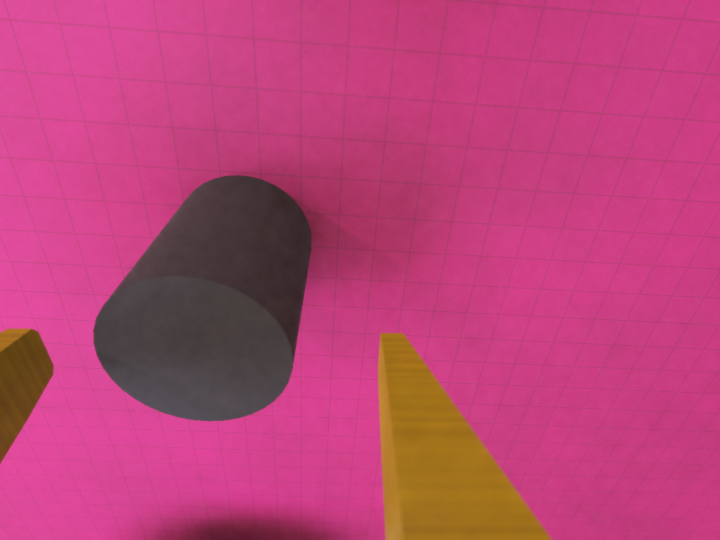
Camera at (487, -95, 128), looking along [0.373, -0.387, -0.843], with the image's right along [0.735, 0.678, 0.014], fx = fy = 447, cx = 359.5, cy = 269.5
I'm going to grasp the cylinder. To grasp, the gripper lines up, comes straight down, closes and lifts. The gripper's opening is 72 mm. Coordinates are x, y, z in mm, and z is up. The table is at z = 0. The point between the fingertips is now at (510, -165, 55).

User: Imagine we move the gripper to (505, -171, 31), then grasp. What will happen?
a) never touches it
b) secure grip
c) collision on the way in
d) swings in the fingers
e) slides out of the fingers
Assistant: b

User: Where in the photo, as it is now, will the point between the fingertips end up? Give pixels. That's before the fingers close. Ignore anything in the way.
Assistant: (211, 287)

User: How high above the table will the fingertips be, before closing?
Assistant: 31 mm
